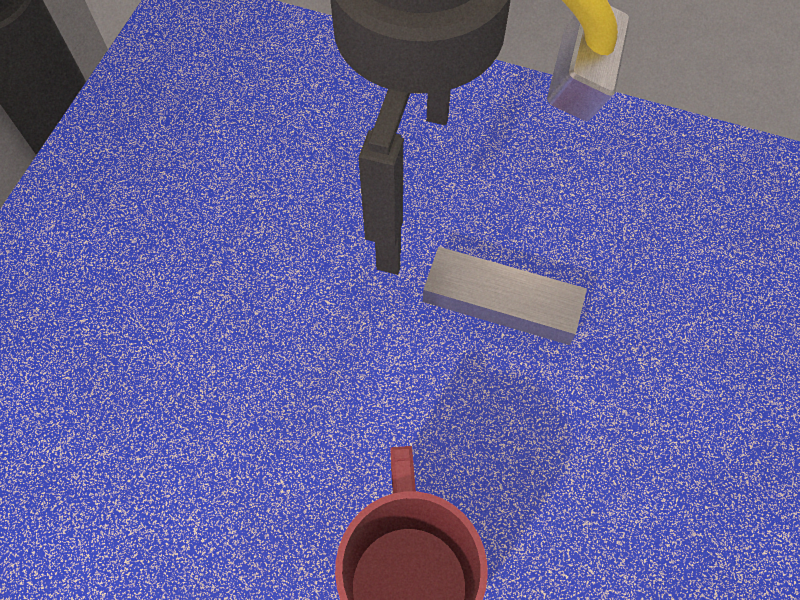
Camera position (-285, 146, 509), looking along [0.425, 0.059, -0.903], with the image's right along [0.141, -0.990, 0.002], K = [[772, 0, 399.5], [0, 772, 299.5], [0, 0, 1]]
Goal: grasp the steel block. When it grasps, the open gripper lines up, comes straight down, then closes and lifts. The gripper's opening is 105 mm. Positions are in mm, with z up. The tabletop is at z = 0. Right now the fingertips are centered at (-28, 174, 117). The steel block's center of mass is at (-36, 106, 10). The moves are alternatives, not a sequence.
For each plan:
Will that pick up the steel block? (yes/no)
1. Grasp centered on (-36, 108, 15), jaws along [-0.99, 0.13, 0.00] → yes
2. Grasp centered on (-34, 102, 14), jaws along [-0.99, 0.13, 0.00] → yes
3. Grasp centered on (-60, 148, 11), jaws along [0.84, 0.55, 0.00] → no
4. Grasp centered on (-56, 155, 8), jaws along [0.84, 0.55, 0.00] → no
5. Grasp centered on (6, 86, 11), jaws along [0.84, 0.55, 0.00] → no
